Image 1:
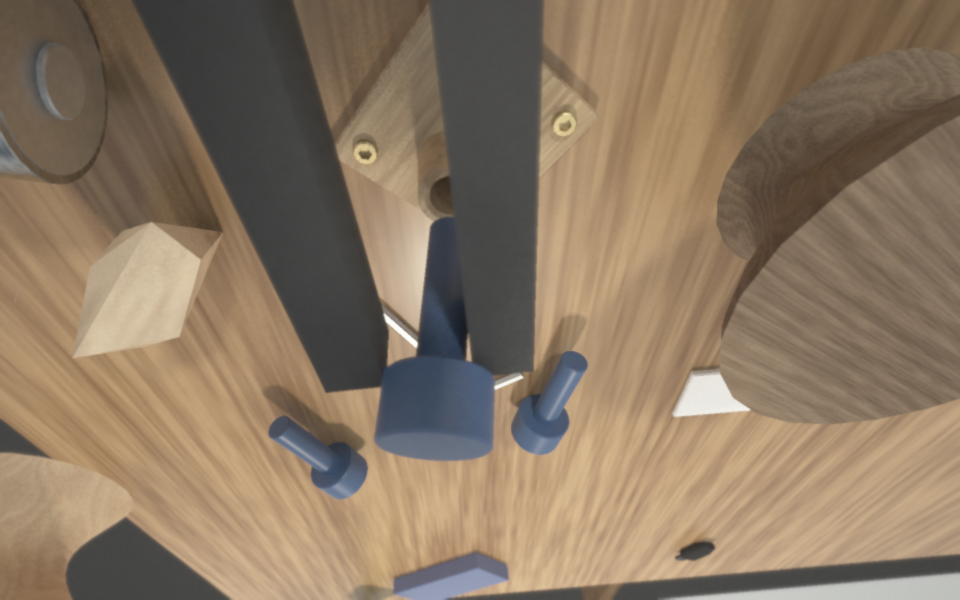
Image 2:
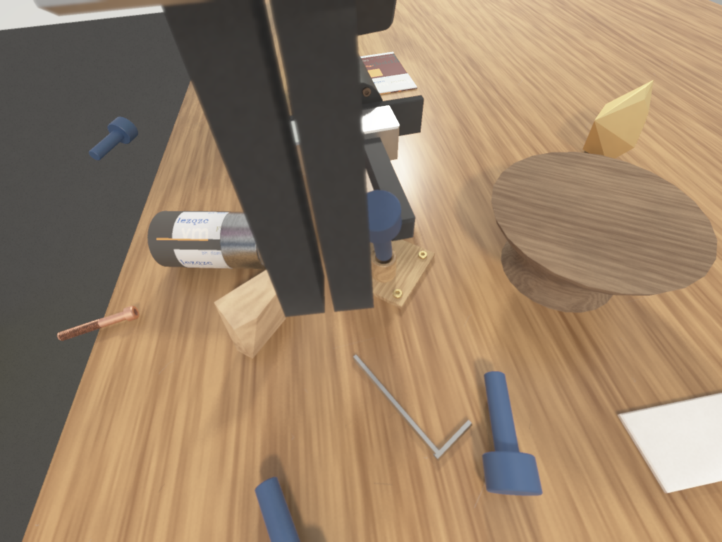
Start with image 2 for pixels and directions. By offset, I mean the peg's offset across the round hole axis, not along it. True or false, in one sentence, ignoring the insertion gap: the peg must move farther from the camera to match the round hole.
True, it must move farther from the camera.
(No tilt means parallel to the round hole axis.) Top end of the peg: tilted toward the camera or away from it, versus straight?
Toward
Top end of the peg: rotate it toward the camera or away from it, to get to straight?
Away
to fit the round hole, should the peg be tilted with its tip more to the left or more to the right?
left
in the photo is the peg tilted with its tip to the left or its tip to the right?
right
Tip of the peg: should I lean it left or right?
Left.
